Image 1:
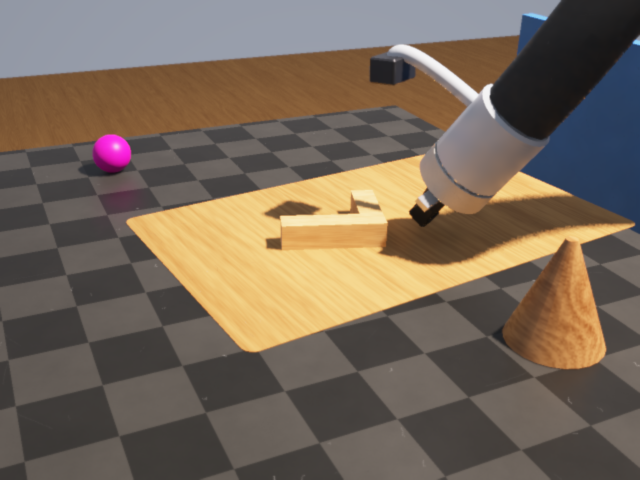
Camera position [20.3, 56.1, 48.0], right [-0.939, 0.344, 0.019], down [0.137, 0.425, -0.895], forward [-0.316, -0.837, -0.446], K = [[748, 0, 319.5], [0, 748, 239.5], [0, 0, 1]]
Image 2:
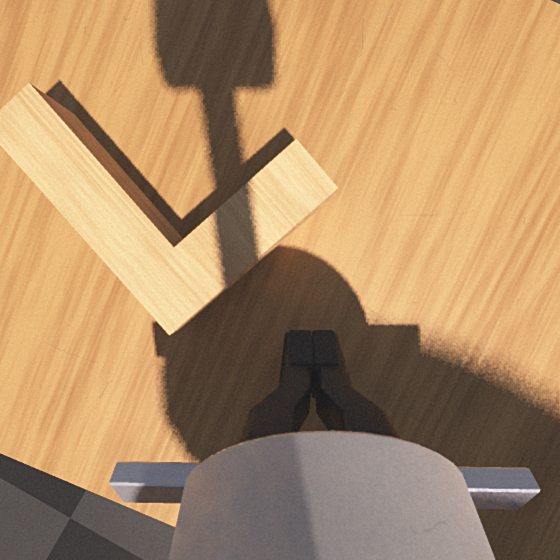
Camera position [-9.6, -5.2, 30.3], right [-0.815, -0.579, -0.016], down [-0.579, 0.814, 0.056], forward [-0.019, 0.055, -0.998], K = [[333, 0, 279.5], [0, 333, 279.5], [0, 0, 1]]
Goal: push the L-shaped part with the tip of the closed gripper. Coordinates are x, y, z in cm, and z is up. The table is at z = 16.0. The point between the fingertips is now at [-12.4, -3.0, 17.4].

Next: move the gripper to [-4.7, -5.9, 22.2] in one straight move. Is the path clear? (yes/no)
yes

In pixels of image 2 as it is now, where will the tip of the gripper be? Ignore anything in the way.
[133, 116]

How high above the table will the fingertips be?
6.2 cm
